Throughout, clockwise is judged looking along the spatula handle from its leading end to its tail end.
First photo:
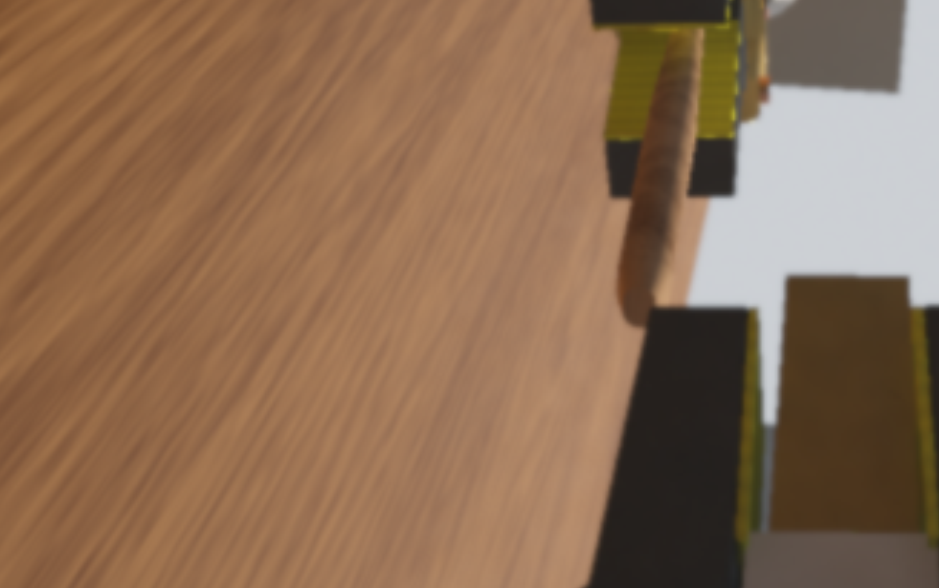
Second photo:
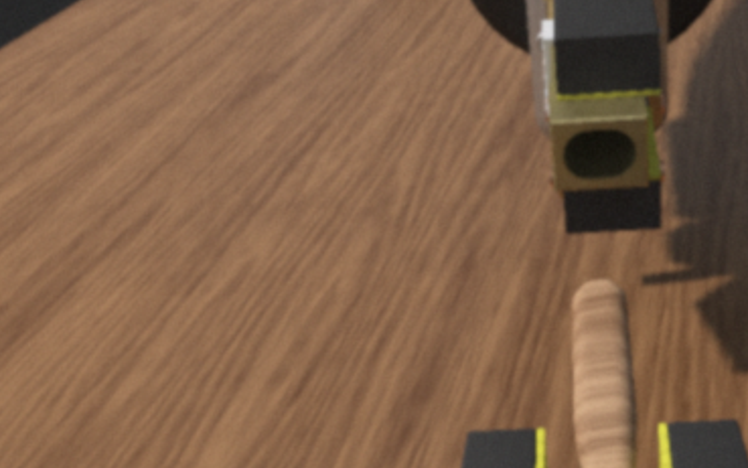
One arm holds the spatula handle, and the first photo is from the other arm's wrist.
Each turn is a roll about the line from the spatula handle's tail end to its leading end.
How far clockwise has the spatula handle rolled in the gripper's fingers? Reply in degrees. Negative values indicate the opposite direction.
6
